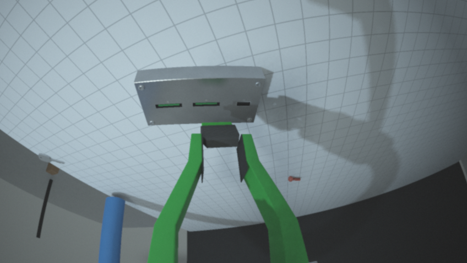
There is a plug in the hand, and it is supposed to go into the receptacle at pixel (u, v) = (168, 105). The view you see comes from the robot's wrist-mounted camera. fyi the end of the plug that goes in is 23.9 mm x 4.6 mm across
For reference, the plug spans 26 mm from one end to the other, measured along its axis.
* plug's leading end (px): [216, 124]
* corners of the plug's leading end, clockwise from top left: [201, 122], [231, 121], [230, 126], [201, 127]
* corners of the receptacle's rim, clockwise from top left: [155, 104], [181, 103], [182, 107], [156, 108]
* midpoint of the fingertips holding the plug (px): [220, 141]
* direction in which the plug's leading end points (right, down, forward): [-0.06, -0.61, 0.79]
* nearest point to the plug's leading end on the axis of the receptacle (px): [166, 128]
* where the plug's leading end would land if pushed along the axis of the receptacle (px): [214, 101]
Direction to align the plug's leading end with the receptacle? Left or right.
left
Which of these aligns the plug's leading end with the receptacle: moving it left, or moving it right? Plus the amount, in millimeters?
left, 40.4 mm
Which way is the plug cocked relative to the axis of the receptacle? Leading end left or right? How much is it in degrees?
left, 3°
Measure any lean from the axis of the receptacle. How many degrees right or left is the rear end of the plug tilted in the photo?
3° right.
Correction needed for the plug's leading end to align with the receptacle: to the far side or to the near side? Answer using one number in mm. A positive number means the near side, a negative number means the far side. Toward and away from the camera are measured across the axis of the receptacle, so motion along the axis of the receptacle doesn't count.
-5.8
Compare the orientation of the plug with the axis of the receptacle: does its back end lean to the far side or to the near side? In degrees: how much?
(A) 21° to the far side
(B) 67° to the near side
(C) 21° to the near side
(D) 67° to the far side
C
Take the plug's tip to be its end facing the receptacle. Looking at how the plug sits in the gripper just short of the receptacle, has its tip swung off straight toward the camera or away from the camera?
Its tip has swung 21° away from the camera.
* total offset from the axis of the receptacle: 40.8 mm
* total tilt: 21°
